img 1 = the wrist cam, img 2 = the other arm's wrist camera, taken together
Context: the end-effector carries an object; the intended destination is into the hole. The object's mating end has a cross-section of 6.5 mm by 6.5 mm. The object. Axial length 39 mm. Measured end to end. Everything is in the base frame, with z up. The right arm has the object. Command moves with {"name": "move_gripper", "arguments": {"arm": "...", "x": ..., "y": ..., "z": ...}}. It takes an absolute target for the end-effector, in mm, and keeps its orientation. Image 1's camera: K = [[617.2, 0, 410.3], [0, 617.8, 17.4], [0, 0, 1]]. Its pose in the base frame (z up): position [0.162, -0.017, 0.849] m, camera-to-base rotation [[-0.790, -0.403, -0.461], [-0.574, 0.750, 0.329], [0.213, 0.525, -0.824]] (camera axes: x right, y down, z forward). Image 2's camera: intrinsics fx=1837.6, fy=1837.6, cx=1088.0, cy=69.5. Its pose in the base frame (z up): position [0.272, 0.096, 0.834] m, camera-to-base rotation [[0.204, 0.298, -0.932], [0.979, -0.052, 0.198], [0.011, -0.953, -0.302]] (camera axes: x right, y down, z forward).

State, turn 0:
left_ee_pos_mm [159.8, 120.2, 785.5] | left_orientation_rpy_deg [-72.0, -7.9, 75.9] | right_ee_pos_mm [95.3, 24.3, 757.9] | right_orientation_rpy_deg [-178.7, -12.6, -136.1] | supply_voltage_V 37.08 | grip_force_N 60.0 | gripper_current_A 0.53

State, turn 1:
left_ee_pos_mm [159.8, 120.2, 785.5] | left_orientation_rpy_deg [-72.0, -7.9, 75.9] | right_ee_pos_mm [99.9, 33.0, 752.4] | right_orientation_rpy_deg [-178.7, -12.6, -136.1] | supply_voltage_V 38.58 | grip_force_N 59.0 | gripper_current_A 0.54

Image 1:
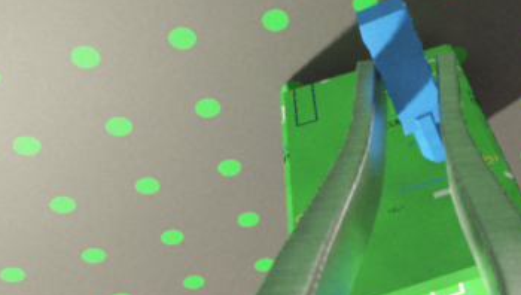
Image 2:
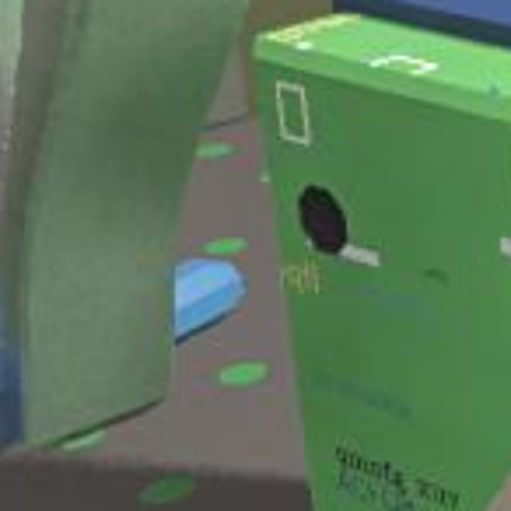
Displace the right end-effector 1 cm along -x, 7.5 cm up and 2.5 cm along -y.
{"name": "move_gripper", "arguments": {"arm": "right", "x": 89.9, "y": 8.0, "z": 827.4}}
